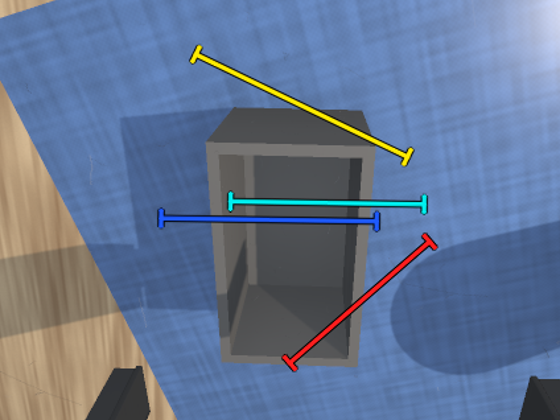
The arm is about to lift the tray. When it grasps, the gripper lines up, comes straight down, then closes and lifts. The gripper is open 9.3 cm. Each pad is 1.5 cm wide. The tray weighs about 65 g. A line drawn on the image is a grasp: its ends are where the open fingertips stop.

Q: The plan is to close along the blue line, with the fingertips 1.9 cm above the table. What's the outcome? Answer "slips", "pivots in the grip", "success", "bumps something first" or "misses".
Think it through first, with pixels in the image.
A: Open fingertips: [161, 218] and [376, 221]
Way in: clear.
The fingers overlap it by 3.6 cm from their tips.
Width at the pads: 5.4 cm
Once gripped, the pads press on it head-on.
Weight: about 65 g
Center of mass: [294, 228], 0.2 cm horizontally from the middle of where it's gripped
The pads can hold that.
Answer: success
